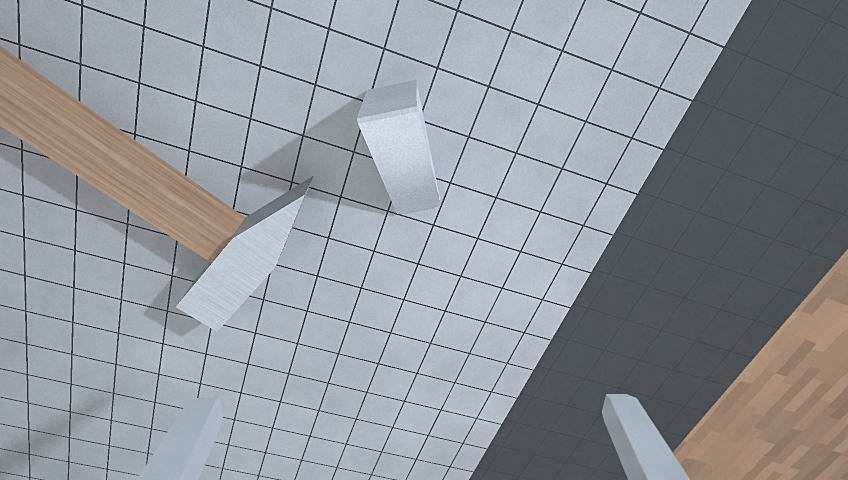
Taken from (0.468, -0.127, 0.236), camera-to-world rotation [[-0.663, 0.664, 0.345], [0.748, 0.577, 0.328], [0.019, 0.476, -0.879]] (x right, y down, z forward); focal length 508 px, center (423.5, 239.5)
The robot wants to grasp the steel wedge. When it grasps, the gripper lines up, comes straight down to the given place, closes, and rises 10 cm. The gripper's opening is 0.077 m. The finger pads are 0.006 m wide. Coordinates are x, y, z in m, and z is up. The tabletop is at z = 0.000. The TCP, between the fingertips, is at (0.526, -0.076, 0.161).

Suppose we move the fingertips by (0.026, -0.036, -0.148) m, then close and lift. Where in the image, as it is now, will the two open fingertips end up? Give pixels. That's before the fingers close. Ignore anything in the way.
(229, 148) and (400, 149)

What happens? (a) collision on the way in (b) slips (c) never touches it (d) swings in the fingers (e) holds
a

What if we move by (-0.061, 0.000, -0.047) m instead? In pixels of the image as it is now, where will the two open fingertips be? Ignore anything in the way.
(420, 116) and (738, 116)

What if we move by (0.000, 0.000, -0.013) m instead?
(240, 362) and (585, 359)

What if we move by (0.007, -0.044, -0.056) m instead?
(134, 187) and (416, 187)
